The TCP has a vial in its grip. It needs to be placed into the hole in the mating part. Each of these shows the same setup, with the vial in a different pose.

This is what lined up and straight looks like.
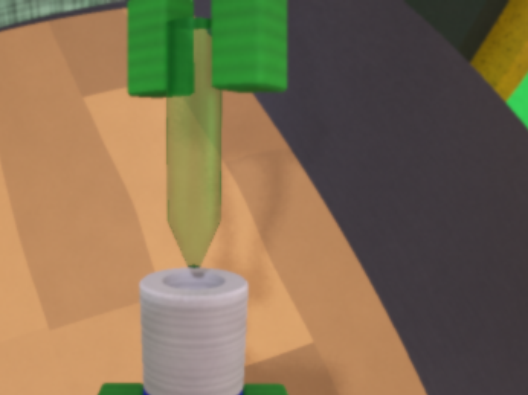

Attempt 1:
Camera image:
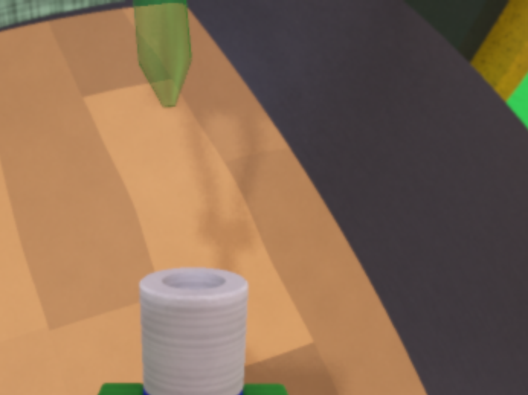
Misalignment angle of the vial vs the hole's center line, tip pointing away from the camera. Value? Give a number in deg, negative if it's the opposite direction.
-5
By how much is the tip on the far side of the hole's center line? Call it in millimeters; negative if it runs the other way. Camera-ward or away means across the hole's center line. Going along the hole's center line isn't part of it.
3.1
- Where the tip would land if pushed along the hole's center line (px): (170, 275)

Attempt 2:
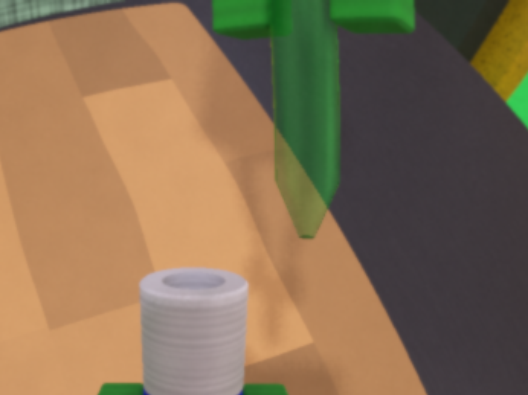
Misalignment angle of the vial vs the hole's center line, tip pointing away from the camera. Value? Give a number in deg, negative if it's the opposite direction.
0
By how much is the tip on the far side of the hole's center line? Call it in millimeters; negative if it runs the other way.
-12.3
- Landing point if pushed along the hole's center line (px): (301, 309)

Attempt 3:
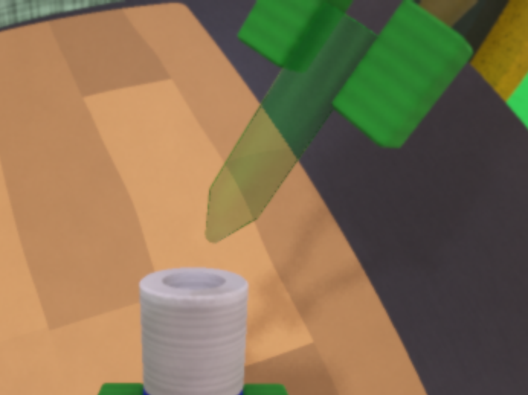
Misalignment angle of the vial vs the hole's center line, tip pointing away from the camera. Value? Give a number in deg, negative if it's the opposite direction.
24
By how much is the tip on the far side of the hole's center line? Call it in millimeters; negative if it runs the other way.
-2.0
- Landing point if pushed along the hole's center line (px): (210, 283)
